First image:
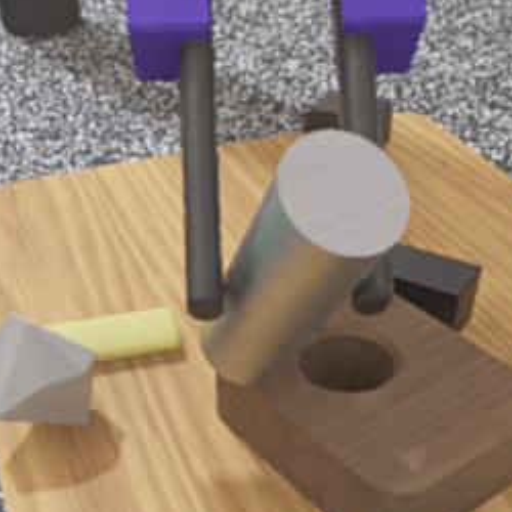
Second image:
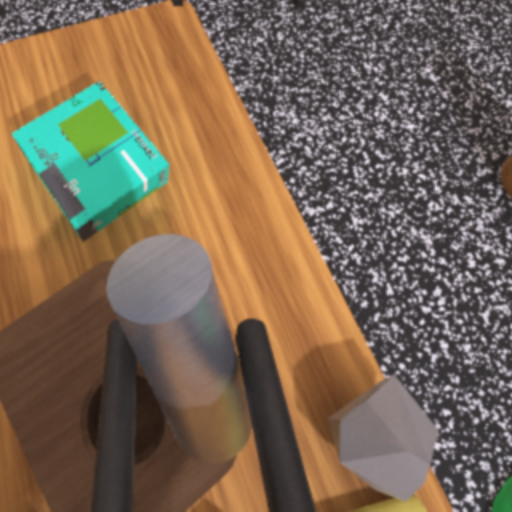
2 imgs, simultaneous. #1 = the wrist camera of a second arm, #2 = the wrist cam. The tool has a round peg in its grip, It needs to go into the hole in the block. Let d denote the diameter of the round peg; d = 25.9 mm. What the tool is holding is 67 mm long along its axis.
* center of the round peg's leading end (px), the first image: (246, 339)
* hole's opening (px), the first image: (346, 357)
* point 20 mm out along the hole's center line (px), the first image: (352, 293)
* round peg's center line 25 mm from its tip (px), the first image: (275, 296)
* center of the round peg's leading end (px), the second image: (211, 415)
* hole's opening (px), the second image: (126, 418)
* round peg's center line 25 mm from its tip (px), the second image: (195, 371)
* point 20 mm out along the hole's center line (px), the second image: (123, 425)
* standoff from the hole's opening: 8.3 mm
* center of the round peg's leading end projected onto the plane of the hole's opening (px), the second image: (208, 412)
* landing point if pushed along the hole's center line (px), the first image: (246, 364)
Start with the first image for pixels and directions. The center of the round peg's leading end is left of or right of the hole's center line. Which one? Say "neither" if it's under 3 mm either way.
left
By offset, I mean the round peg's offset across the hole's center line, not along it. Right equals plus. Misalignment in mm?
-26.9 mm
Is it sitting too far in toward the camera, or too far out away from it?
Too far in toward the camera
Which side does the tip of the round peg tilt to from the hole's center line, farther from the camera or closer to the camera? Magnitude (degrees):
29° farther
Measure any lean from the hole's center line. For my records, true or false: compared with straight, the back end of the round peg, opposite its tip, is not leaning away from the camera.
True
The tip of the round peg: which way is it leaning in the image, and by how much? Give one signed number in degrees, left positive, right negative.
18°
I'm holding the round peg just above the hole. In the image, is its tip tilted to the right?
No
